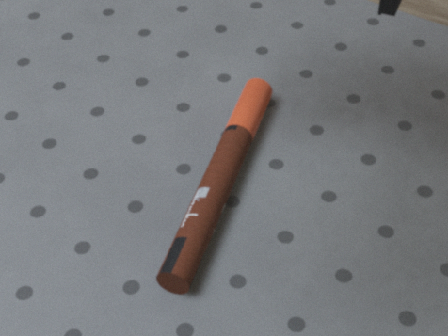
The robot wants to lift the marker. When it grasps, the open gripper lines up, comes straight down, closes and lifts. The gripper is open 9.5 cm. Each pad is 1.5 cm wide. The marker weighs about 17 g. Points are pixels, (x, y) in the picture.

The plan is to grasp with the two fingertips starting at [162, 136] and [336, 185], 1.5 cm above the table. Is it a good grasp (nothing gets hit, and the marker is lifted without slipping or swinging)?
No
